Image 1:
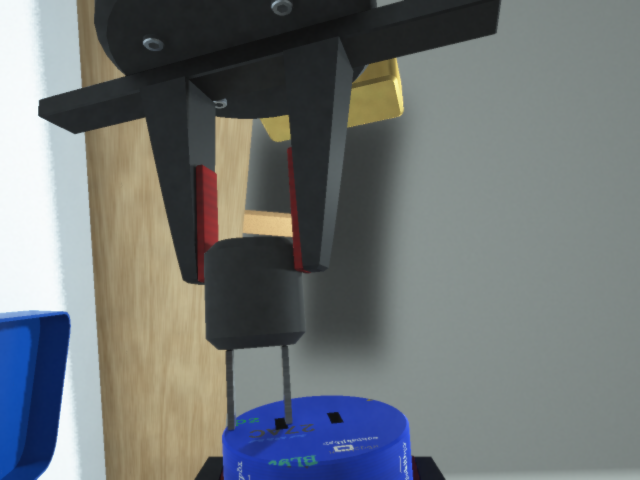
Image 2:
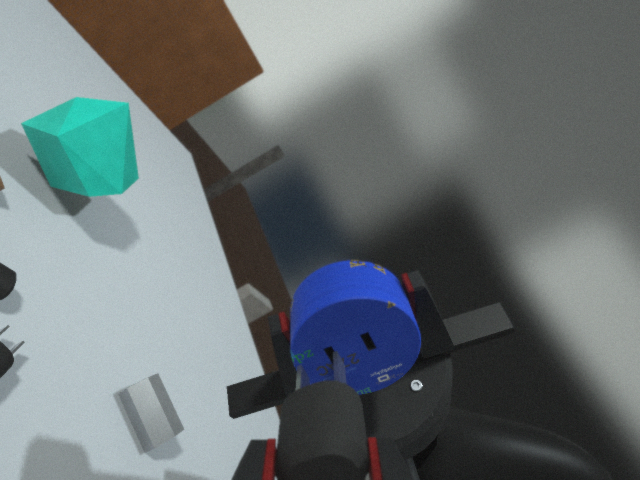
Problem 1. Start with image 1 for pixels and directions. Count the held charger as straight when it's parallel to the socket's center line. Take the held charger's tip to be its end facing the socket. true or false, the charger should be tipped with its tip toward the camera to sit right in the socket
false
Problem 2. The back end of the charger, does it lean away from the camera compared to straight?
Yes
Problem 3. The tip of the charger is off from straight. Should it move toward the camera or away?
away
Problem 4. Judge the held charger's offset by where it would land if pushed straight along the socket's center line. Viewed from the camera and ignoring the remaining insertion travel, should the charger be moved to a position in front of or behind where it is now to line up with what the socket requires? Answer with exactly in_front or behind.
behind
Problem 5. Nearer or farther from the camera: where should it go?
farther
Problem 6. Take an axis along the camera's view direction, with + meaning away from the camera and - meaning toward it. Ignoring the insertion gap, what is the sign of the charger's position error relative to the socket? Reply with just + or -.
-
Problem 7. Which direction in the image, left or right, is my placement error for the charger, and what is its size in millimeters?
Left, 11.0 mm
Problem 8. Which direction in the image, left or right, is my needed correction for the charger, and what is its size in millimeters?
Right, 11.0 mm
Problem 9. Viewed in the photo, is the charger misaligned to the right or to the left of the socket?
Left
